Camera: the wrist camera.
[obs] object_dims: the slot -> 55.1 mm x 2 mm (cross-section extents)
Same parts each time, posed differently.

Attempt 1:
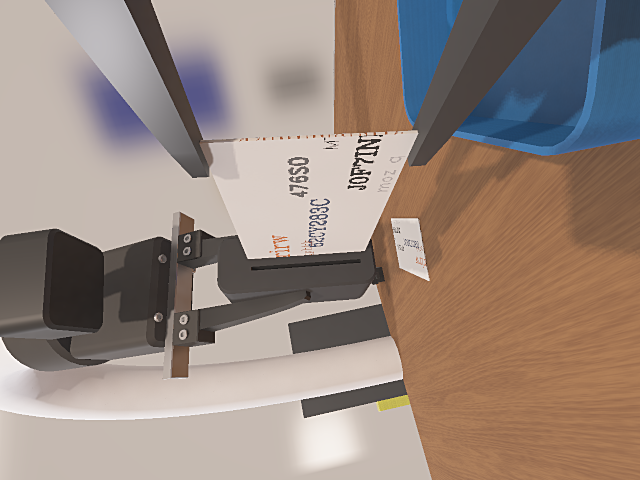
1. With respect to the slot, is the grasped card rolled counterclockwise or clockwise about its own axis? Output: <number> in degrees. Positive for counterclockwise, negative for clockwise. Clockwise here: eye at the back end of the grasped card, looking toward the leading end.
0
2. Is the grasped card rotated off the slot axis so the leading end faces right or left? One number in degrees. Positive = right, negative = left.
0
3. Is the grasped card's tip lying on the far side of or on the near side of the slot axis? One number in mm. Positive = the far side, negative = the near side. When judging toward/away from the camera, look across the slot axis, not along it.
0

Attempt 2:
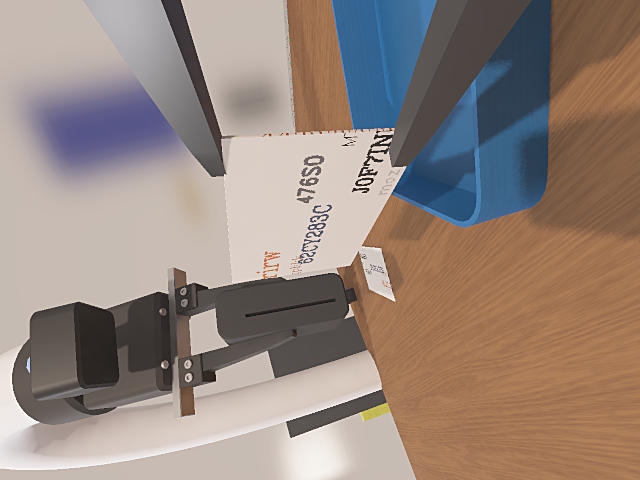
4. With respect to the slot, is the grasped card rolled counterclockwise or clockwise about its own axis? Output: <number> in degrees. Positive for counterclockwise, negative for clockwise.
+1
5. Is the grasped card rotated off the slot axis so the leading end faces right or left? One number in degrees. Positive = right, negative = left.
-5
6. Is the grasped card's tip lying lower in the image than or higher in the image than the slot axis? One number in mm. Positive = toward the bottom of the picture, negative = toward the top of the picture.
0

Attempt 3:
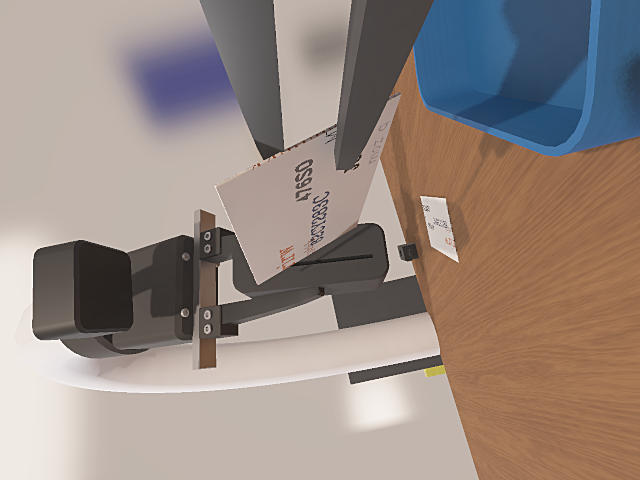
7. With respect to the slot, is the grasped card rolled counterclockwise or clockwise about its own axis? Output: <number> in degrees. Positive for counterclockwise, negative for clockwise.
+28
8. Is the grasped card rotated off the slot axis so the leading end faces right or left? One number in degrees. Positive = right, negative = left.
-7
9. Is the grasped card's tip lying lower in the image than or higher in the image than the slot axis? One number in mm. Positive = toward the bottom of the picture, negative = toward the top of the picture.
0

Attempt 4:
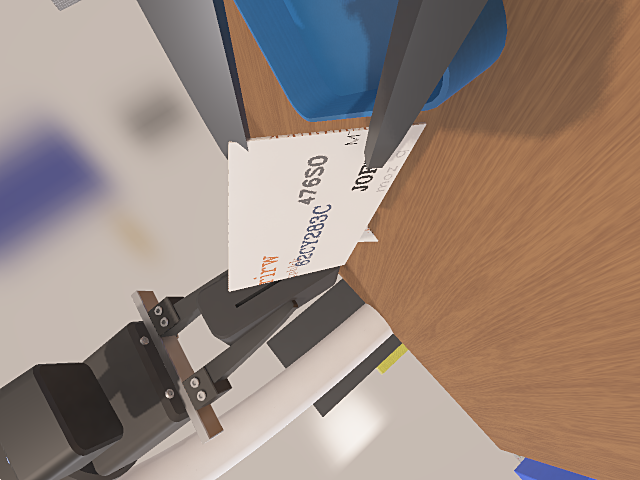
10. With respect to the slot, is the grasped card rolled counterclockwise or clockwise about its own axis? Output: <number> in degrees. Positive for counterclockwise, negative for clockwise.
-15
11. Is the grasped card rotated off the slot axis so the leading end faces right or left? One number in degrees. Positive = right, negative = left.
-11
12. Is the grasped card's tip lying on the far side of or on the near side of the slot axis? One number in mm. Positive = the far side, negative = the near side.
-10
